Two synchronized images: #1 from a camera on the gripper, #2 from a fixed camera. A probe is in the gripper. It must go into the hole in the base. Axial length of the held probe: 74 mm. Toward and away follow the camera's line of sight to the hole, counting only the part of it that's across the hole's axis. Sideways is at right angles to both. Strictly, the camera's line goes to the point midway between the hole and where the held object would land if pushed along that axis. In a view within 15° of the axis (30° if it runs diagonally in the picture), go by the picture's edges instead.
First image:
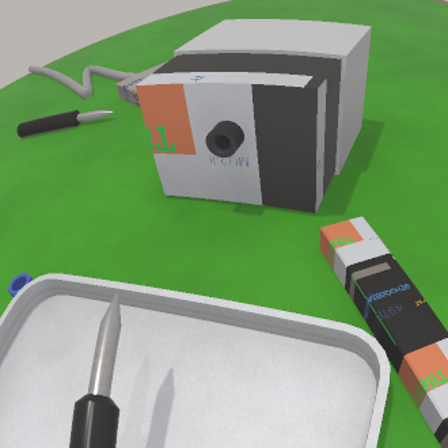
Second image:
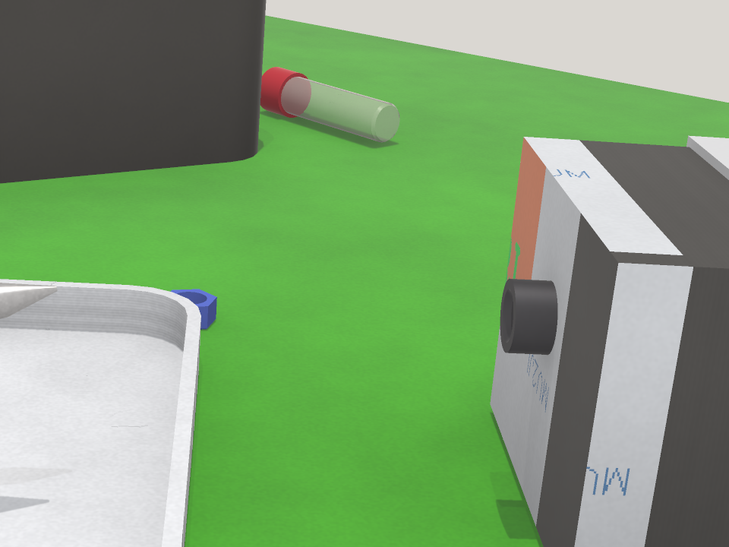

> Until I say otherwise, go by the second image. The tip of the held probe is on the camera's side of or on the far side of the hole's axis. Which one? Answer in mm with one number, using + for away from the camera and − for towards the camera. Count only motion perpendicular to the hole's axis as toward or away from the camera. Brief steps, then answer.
The second image: tip at (56, 288), hole at (507, 315)
The first image: tip at (117, 294), hole at (221, 143)
Let g be the gap along the axis, d the offset away from the second image's camera, and s the offset downward in the second image
s ≈ -0.8 mm
In the second image it looks 64.1 mm out along the axis: 0.98 g + 0.21 d = 64.1
In the first image it looks 40.6 mm out along the axis: 0.65 g + 0.67 d + 0.36 s = 40.6
Solving: g = 66.1 mm, d = -3.1 mm
Answer: -3.1
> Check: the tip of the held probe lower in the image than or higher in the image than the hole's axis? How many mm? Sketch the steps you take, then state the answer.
Tip at (56, 288), hole at (507, 315)
Gap along the axis ≈ 66.1 mm
Pushed straight in, it lands at (512, 310)
Its miss has a component of 5.1 px up in the image
Scale that way ≈ 6.73 px/mm
Offset = 5.1 / 6.73 = 0.8 mm
Answer: higher, 0.8 mm
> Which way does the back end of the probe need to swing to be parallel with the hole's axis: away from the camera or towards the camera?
away
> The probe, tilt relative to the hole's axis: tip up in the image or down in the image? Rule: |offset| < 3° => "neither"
up
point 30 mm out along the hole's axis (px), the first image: (177, 199)
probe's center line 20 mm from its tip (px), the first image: (101, 378)
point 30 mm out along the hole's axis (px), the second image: (308, 306)
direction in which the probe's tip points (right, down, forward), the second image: [0.95, -0.21, 0.24]
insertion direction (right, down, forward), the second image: [0.99, 0.05, 0.10]
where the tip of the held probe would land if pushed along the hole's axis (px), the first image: (228, 139)
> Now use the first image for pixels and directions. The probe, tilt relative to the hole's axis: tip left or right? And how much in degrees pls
left, 17°
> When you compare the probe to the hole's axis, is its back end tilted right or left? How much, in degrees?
right, 17°
